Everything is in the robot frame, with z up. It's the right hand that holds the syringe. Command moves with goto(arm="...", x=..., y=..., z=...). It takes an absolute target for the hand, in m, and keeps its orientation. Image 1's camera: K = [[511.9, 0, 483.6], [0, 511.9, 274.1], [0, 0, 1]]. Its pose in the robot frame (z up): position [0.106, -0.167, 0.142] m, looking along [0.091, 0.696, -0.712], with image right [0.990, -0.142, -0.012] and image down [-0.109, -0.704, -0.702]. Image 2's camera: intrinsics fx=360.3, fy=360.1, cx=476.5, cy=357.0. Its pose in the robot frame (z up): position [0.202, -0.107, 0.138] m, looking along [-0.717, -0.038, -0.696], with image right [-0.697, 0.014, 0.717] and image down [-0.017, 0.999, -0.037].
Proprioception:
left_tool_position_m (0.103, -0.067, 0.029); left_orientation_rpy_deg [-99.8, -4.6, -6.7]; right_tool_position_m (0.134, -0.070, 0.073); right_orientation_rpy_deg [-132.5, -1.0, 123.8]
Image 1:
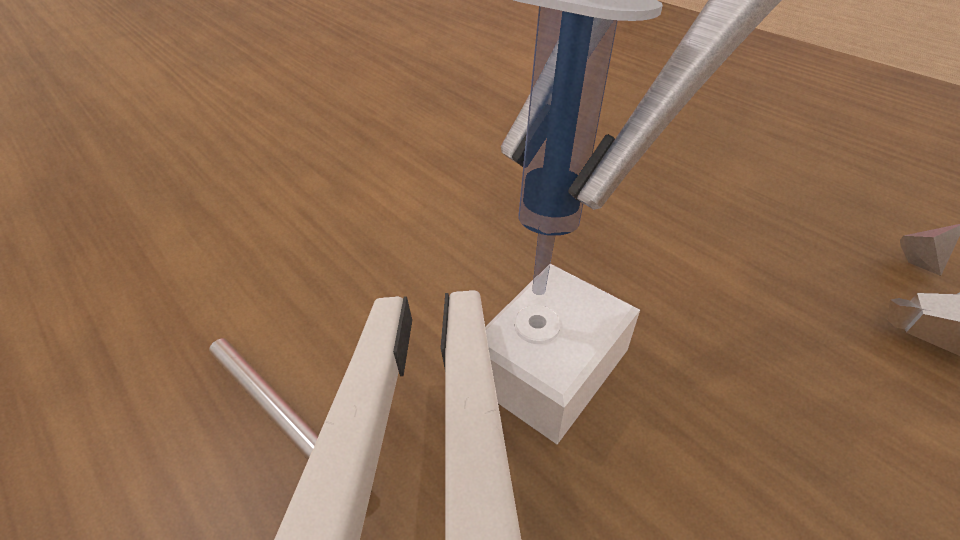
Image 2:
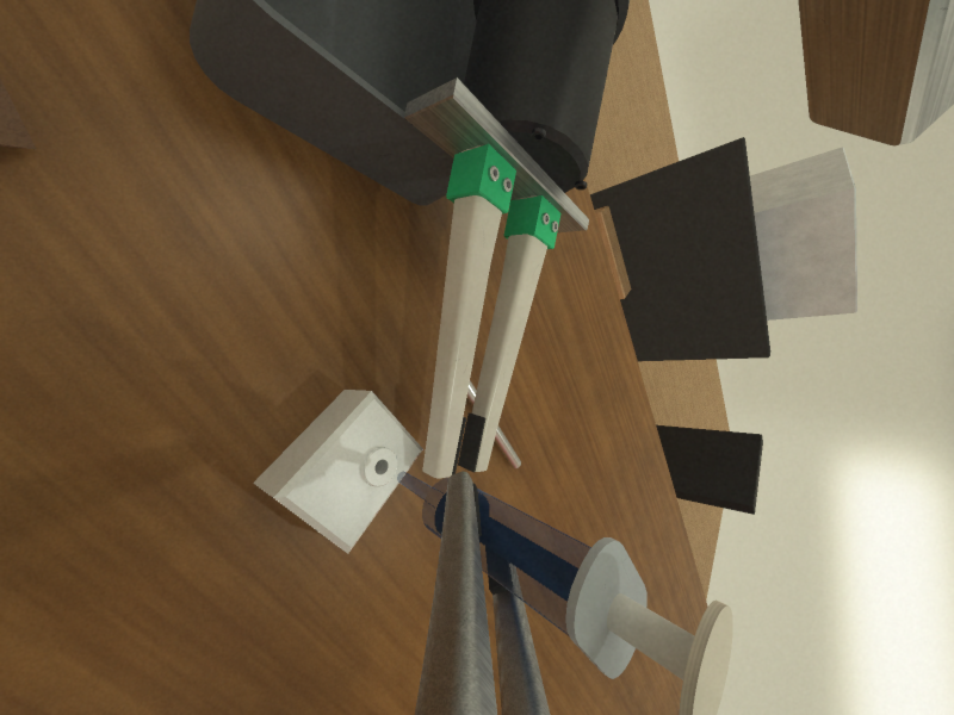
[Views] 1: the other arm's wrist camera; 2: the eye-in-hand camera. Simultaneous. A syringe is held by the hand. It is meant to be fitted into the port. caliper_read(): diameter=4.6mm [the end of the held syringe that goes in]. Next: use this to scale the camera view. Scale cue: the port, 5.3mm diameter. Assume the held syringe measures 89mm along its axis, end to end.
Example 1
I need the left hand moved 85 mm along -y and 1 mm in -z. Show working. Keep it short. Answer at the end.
Now at (0.103, -0.067, 0.029)
Move by (0.000, -0.085, -0.001)
x: 0.103 + 0.000 = 0.103
y: -0.067 - 0.085 = -0.152
z: 0.029 - 0.001 = 0.028
Answer: goto(arm="left", x=0.103, y=-0.152, z=0.028)

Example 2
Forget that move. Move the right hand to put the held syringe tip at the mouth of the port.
goto(arm="right", x=0.134, y=-0.071, z=0.061)
